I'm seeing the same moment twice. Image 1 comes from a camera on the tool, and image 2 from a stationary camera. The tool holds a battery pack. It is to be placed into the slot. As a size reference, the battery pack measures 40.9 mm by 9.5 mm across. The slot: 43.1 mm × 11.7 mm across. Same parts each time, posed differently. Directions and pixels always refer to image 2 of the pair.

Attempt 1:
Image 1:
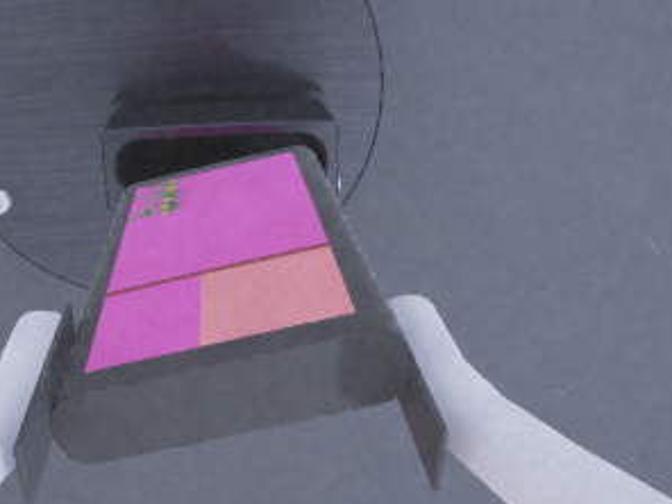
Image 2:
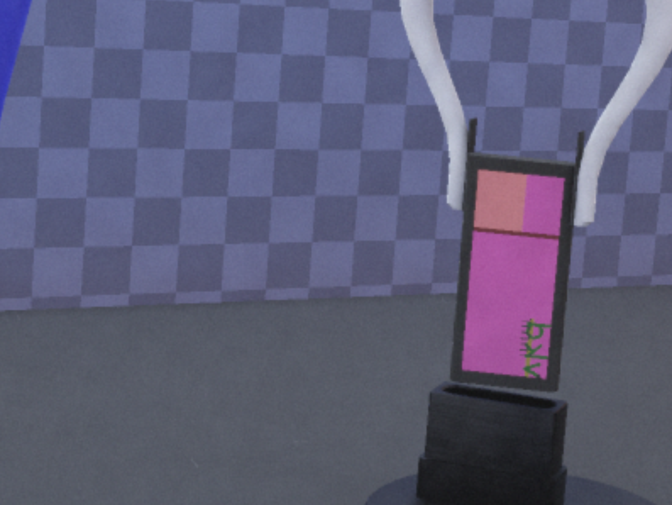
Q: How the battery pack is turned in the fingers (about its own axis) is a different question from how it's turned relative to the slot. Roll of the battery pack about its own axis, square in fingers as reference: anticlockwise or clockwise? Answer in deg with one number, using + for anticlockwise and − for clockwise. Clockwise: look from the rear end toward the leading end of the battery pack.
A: +11

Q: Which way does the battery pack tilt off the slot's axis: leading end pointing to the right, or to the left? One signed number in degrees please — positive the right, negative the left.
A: 0

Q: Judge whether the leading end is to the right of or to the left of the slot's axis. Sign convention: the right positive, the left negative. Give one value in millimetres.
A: +1.4

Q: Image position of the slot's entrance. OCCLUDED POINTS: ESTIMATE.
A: (499, 396)

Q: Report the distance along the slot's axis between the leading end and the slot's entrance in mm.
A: 4.0 mm

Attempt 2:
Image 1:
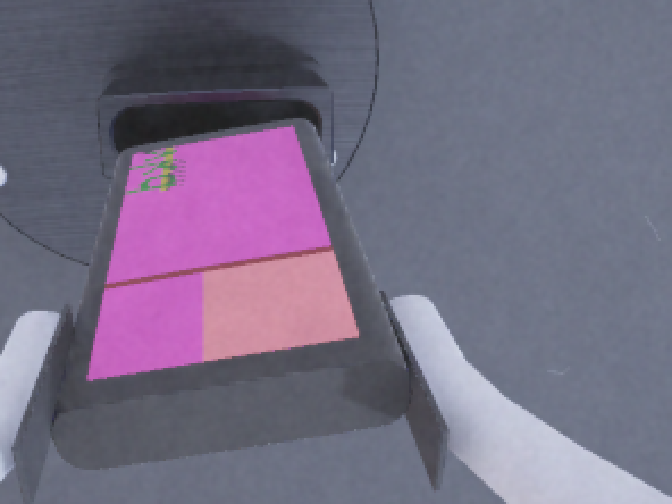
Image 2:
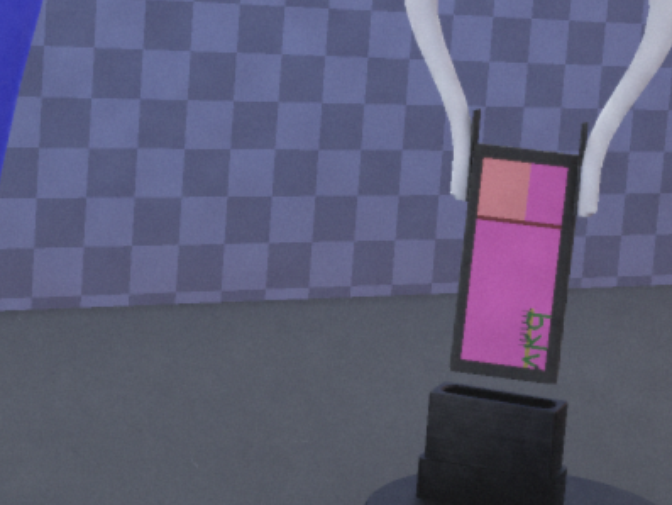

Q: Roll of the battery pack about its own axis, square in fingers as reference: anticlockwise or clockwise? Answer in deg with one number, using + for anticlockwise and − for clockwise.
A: +8

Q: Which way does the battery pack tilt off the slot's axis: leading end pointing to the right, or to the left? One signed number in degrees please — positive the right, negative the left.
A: -1

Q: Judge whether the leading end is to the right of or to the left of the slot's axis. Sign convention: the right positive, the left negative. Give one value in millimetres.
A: +0.8

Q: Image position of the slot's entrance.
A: (499, 396)

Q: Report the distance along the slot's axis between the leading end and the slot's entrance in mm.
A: 7.0 mm

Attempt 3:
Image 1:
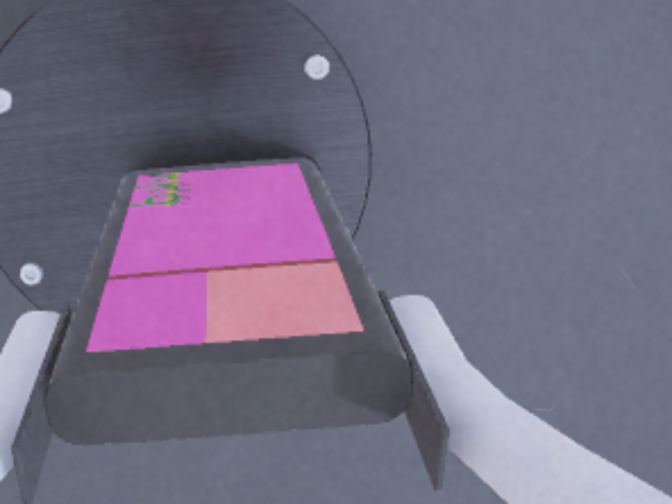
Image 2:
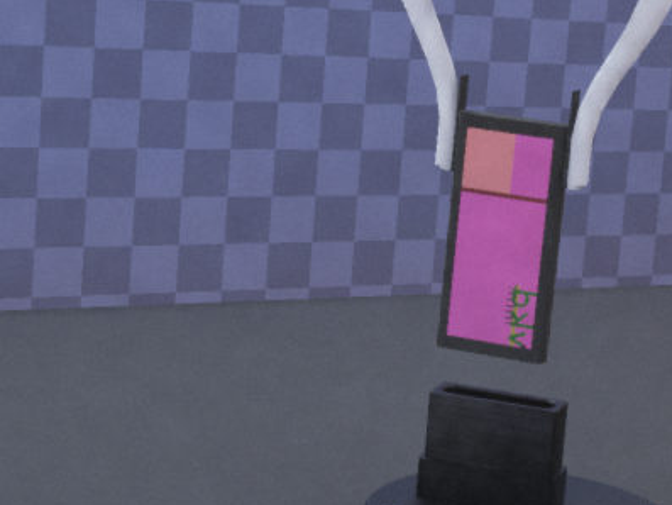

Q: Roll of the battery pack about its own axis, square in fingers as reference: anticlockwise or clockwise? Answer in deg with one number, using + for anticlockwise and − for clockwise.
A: +2

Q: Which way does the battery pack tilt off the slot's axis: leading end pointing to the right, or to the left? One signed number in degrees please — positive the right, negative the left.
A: -1

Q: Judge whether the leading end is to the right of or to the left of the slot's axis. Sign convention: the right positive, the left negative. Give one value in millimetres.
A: -4.2

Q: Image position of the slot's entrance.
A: (499, 396)

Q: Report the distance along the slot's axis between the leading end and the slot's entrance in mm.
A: 21.6 mm

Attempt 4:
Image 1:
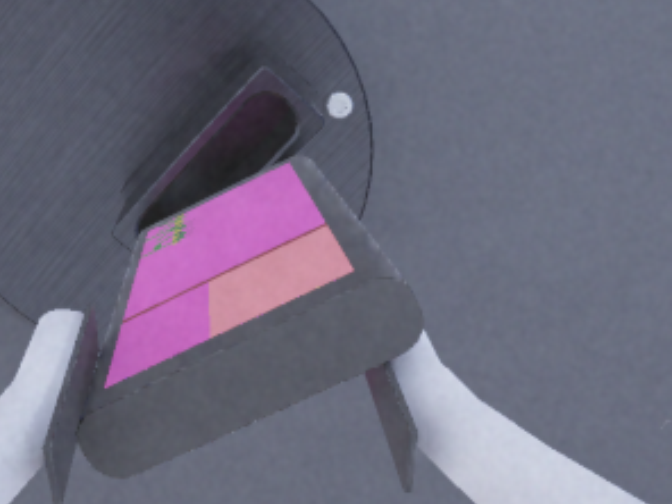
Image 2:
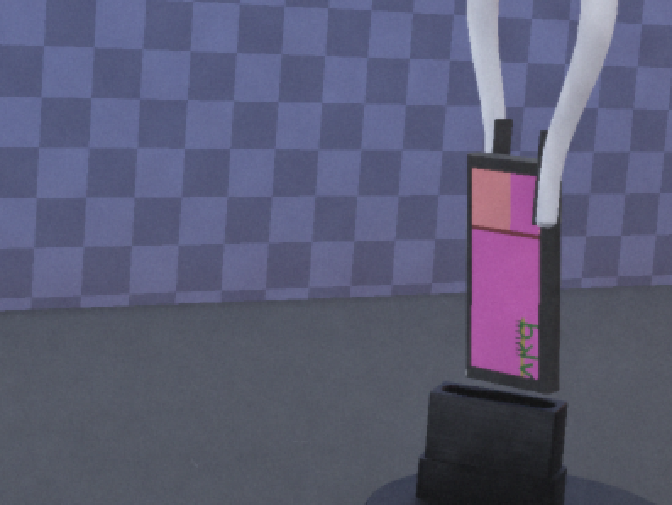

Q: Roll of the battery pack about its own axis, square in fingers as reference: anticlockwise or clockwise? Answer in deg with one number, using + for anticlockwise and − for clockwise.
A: +24

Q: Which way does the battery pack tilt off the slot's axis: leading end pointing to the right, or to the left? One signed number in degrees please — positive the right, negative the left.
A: +4

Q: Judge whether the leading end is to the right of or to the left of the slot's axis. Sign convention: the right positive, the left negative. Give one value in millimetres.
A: +4.4

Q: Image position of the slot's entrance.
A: (499, 396)

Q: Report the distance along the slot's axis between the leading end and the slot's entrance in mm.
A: 4.1 mm

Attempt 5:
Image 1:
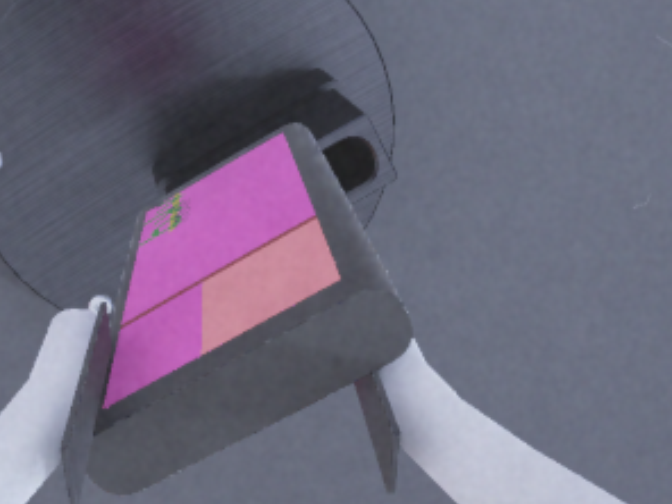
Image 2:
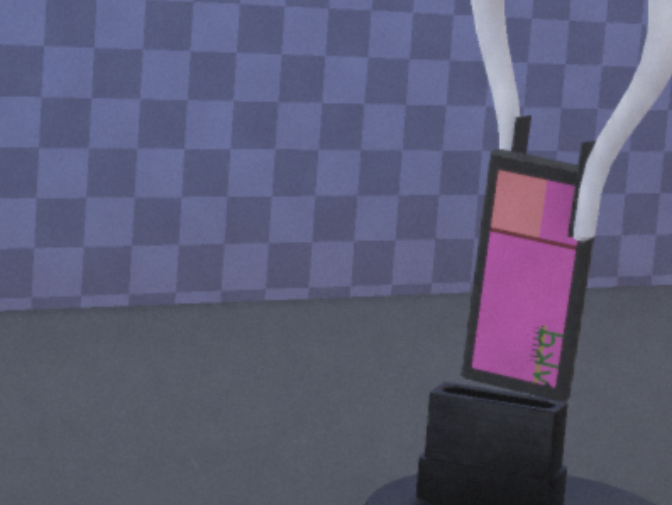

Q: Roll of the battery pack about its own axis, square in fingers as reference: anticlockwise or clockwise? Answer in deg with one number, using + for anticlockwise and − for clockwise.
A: +29

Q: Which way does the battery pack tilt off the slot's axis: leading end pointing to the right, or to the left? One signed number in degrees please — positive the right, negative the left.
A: -3

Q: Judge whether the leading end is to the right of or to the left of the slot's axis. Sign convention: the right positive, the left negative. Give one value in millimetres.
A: +5.5

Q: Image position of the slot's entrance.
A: (499, 396)

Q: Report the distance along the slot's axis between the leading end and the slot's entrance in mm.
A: 8.9 mm
